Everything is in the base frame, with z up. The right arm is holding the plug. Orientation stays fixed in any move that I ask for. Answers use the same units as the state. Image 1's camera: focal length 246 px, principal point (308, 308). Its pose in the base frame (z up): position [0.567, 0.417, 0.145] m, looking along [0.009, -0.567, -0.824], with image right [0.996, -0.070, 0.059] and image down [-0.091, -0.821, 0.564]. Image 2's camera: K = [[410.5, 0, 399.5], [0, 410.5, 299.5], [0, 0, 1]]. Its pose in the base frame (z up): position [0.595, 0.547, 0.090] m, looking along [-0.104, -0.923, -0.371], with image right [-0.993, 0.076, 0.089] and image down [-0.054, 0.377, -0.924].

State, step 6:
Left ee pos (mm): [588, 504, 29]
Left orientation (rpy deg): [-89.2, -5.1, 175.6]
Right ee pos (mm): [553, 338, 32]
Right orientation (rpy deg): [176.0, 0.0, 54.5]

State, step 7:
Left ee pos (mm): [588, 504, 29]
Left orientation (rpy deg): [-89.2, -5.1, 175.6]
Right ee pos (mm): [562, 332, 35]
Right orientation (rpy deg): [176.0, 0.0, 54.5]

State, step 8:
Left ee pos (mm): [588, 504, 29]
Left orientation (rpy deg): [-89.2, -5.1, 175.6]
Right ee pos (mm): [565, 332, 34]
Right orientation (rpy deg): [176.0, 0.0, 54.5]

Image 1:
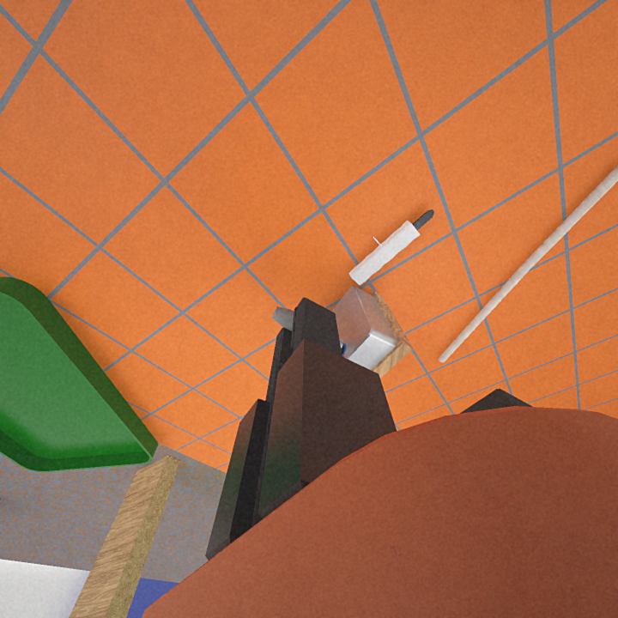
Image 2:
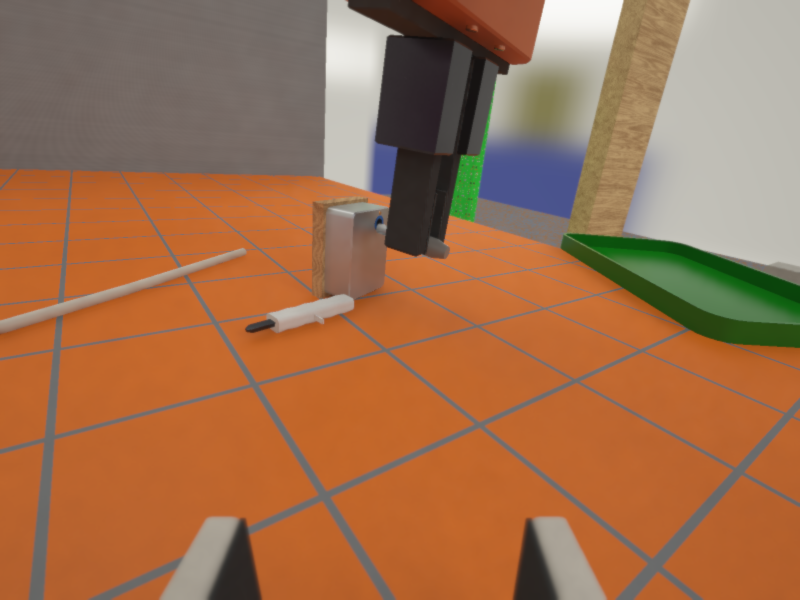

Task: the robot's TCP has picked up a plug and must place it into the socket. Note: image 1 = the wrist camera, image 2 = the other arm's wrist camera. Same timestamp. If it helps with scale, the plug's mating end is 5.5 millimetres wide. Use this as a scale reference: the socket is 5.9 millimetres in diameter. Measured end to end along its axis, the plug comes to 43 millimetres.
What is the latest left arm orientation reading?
[-89.2, -5.1, 175.6]
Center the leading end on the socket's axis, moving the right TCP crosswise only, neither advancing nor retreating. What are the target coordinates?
[564, 330, 36]
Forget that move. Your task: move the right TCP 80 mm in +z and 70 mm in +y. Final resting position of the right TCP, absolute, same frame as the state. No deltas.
[565, 402, 114]
